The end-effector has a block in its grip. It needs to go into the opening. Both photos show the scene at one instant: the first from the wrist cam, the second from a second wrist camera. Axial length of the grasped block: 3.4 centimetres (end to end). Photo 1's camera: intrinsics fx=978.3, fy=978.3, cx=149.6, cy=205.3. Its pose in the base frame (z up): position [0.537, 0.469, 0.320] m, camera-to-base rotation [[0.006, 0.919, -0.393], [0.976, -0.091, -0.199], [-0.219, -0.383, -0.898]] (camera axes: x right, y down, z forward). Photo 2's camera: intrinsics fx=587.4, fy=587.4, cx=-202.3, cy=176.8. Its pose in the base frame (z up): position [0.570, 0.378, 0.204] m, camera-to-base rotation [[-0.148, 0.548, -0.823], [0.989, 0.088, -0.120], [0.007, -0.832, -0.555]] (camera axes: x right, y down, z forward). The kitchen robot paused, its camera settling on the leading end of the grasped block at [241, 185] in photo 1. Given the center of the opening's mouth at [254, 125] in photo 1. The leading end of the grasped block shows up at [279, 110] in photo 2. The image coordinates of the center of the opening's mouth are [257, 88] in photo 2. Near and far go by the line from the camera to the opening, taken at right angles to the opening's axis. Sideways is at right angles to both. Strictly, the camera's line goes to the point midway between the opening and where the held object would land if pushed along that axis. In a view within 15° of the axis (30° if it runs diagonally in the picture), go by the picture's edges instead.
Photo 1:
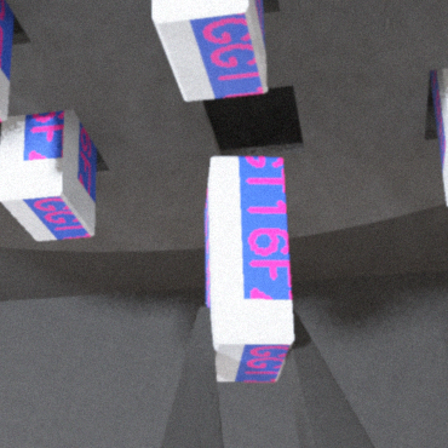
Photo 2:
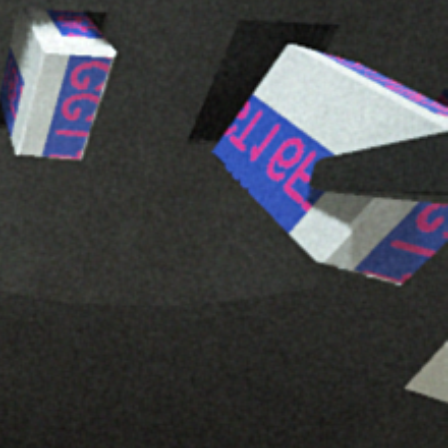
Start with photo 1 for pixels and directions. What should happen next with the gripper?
Tilt the block's back end 3 deg to the far side, pivoting on its tip. Roll it 13 deg counterclockwise, as seen from its back end. Move the block 3 mm right. Then push it straight in.
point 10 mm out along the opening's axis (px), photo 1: [256, 173]
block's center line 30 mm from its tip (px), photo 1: [247, 341]
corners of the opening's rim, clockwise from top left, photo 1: [196, 95], [293, 85], [305, 151], [220, 159]
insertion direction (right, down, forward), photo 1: [0.00, -0.92, 0.39]
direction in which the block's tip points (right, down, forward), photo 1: [0.01, -0.90, 0.45]
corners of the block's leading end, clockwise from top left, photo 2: [287, 46], [351, 64], [271, 166], [214, 150]
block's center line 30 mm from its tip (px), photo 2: [400, 197]
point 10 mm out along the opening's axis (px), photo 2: [283, 111]
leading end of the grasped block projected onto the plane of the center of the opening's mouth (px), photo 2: [246, 80]
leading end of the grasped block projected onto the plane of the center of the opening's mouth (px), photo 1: [239, 123]
